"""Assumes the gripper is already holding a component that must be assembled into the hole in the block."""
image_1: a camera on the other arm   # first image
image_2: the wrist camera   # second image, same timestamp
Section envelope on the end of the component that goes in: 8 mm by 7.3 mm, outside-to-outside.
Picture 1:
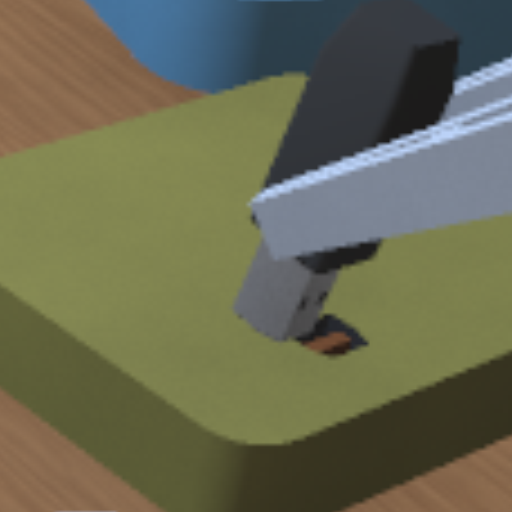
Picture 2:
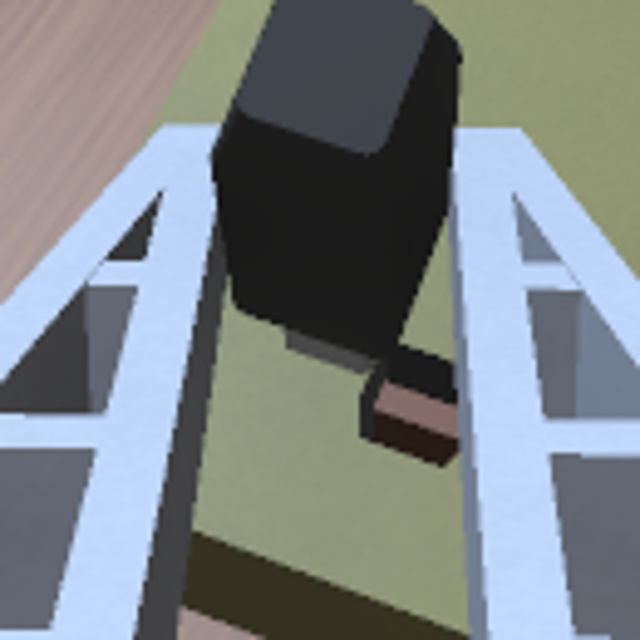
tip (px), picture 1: (274, 321)
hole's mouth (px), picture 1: (328, 336)
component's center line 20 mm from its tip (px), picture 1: (336, 181)
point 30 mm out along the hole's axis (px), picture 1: (378, 108)
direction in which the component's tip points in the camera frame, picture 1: [-0.22, 0.71, 0.67]
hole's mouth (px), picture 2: (422, 405)
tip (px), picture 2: (344, 315)
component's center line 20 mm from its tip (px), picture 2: (340, 205)
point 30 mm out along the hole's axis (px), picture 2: (420, 153)
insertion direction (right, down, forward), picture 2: [0.05, 0.55, 0.84]
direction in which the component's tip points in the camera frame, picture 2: [0.03, 0.37, 0.93]
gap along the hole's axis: 2.8 mm
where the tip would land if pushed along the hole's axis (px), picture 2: (345, 335)
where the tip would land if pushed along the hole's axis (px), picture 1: (270, 340)
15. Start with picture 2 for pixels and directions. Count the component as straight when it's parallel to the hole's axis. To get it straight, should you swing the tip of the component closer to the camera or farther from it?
closer
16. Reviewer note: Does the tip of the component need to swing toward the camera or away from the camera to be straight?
The tip needs to swing 11° toward the camera.
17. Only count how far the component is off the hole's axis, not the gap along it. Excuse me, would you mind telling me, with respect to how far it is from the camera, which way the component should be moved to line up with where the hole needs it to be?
Nearer the camera
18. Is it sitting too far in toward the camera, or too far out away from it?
Too far out away from it
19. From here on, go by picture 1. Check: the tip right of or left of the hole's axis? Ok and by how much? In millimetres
6.7 mm left
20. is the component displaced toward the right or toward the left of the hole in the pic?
toward the left
